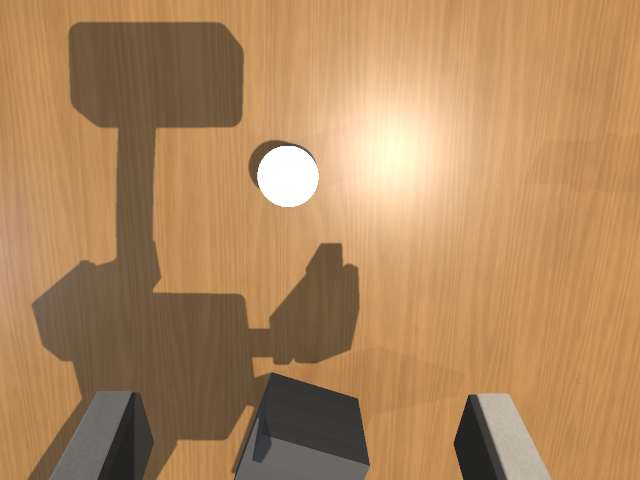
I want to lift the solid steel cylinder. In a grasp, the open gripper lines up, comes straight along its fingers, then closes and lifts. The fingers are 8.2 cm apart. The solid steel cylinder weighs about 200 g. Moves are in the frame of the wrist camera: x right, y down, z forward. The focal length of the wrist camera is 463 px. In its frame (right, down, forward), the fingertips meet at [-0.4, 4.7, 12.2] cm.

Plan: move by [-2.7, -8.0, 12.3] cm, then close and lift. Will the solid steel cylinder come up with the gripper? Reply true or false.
true
